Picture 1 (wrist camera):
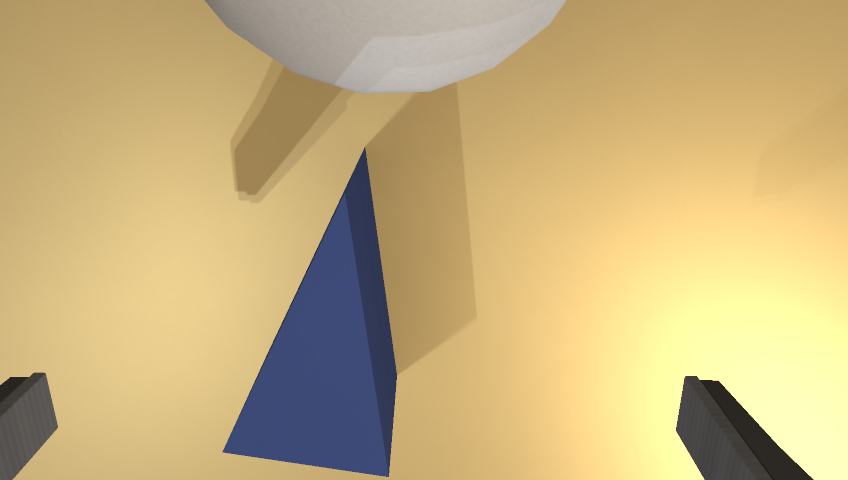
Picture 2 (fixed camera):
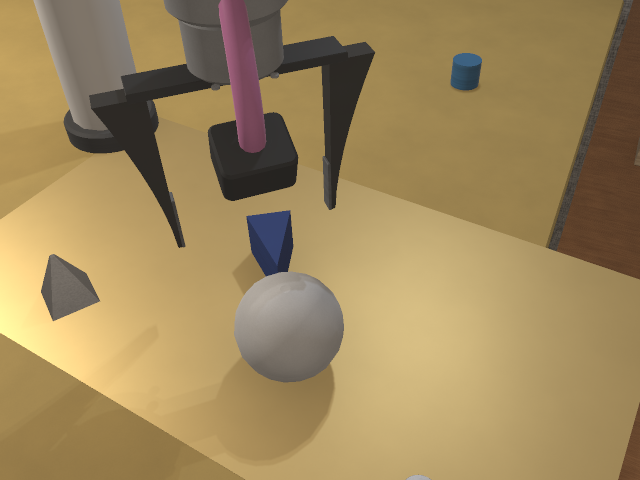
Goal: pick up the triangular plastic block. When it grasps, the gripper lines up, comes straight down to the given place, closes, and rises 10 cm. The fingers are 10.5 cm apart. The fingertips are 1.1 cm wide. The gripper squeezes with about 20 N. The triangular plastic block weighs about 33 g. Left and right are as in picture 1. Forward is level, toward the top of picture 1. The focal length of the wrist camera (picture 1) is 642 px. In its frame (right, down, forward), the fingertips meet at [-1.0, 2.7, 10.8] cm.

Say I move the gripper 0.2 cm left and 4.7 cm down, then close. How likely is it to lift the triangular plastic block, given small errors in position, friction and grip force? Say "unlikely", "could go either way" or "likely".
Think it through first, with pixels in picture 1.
Open fingertips: [152, 287] and [596, 289]
Their height above the table: 0.5 cm
Way in: clear.
The fingers overlap it by 3.3 cm from their tips.
Width at the pads: 2.1 cm
Once gripped, the pads press on it about 15° from head-on.
Weight: about 33 g
Center of mass: [331, 335], 0.5 cm horizontally from the middle of where it's gripped
The pads can hold that.
Answer: likely

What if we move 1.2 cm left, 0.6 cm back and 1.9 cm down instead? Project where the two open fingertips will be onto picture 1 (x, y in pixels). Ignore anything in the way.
[48, 371] and [576, 374]

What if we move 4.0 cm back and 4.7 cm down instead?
[184, 425] and [590, 427]
